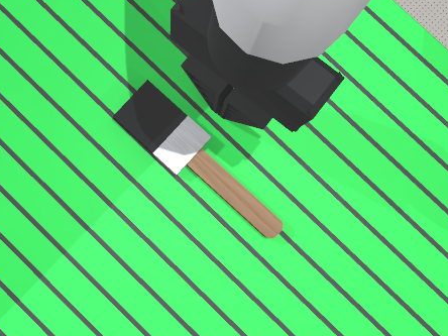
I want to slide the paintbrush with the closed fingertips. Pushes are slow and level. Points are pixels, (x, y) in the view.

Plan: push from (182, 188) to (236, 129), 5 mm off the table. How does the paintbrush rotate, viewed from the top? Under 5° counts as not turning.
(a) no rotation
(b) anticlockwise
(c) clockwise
b
